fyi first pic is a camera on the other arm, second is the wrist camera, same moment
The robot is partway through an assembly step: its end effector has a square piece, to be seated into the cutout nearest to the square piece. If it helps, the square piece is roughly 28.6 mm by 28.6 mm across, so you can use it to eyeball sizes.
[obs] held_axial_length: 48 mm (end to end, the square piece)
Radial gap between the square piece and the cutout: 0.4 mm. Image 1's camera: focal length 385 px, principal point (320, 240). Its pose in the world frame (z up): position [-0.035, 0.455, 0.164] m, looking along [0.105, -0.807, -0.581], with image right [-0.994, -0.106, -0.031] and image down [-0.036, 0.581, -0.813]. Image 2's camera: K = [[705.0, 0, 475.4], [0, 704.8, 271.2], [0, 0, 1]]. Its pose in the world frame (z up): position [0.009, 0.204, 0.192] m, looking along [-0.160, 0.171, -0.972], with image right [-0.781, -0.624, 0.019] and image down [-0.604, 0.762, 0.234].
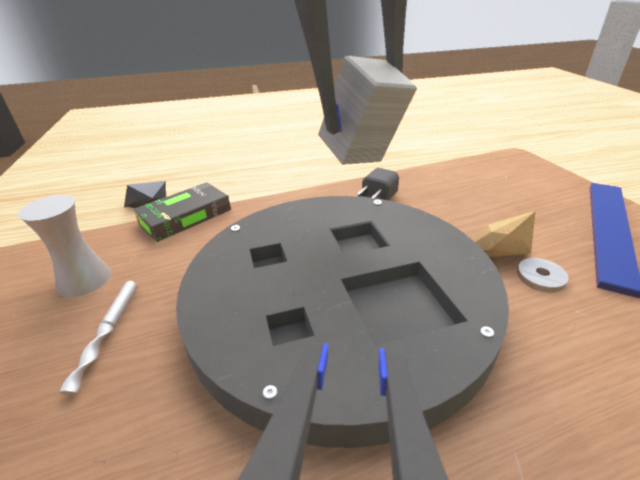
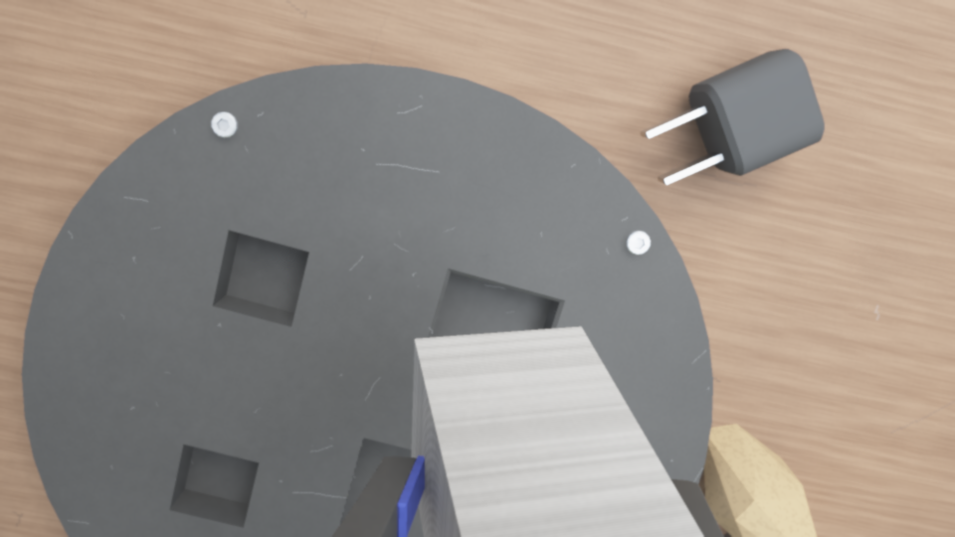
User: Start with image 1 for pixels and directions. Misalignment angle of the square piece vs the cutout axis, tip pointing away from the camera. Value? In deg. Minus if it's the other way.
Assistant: +8
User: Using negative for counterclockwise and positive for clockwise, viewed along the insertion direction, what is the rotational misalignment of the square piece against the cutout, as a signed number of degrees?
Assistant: -14°
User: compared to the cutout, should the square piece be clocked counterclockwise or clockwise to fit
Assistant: clockwise
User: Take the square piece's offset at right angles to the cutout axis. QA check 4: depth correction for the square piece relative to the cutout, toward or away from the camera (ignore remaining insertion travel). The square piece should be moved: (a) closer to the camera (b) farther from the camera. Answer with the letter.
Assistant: a
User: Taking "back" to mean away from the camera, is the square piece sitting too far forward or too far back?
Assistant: too far back
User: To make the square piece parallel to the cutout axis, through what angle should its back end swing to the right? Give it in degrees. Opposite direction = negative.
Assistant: -20
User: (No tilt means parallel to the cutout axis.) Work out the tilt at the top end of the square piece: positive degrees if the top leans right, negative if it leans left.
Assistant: +20°
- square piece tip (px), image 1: (348, 149)
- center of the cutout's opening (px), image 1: (358, 236)
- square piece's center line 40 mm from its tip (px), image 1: (375, 85)
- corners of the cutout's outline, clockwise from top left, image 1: (330, 229), (370, 221), (388, 245), (345, 254)
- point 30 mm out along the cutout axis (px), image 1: (360, 196)
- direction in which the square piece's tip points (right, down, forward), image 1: [-0.30, 0.68, 0.67]
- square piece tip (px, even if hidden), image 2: (491, 394)
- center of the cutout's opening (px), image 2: (489, 340)
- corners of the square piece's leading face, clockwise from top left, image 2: (420, 340), (571, 328), (552, 440), (416, 455)
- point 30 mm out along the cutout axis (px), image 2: (494, 385)
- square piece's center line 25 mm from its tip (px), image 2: (530, 504)
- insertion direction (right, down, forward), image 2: [-0.02, -0.23, 0.97]
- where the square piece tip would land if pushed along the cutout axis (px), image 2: (482, 304)
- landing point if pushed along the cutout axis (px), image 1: (347, 230)
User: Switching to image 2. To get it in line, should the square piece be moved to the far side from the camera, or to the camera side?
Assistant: To the far side from the camera, 10.0 mm.
